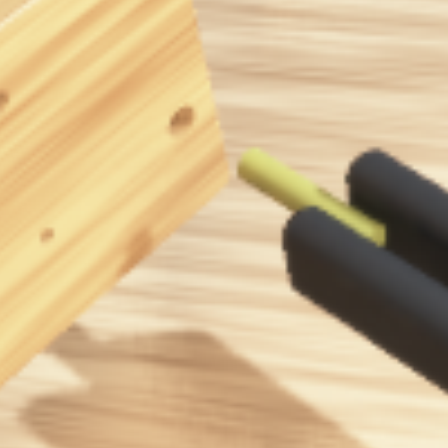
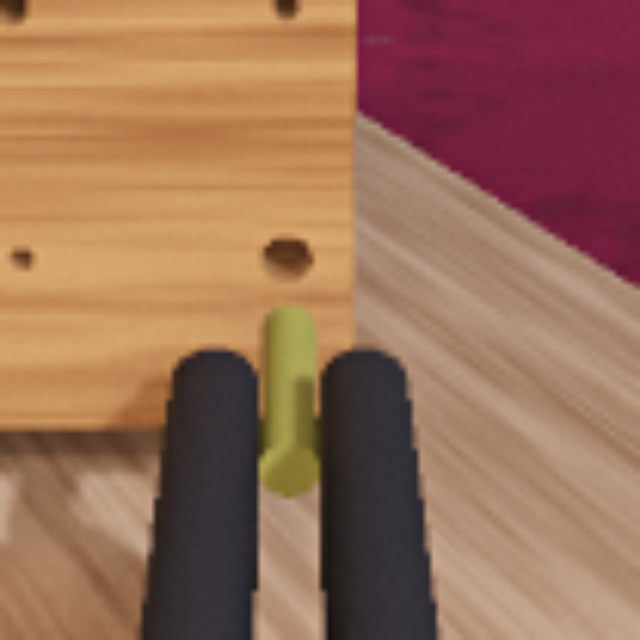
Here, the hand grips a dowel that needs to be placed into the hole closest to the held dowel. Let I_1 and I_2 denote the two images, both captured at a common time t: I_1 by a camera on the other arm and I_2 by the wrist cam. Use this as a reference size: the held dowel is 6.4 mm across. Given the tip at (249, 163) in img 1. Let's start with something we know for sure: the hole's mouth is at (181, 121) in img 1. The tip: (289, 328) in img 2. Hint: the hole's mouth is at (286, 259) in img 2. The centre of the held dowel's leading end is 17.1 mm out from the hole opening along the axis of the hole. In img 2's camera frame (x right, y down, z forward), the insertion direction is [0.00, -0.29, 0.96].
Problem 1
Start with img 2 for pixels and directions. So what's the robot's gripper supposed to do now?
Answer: It's lined up and straight, so push it straight in.
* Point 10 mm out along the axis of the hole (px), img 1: (219, 145)
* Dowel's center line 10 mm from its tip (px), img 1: (289, 189)
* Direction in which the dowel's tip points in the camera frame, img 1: [-0.76, -0.51, 0.41]
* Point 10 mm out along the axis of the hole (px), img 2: (286, 296)
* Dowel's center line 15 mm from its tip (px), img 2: (289, 394)
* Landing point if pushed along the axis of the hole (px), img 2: (289, 263)
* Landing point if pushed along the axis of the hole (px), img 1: (183, 122)
